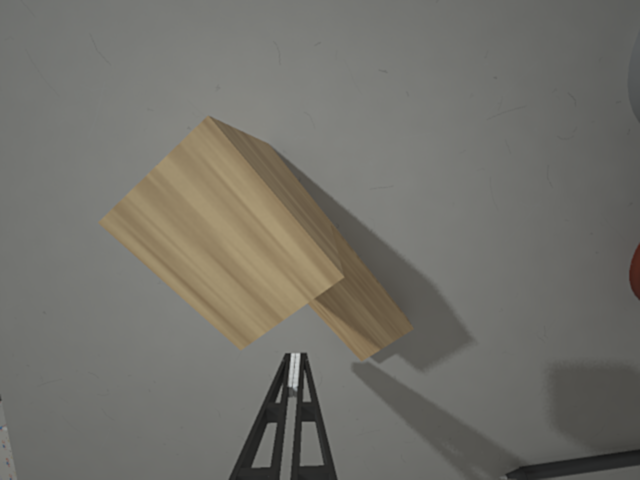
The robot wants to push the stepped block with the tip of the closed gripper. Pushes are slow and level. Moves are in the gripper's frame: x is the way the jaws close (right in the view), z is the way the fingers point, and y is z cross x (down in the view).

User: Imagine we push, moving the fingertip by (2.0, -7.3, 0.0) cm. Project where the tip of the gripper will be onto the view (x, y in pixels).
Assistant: (342, 192)

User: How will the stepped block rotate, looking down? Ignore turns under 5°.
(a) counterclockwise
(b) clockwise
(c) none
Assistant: a

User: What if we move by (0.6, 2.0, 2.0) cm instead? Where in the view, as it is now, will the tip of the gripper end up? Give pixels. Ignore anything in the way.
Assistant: (311, 359)

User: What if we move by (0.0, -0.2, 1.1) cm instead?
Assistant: (297, 338)
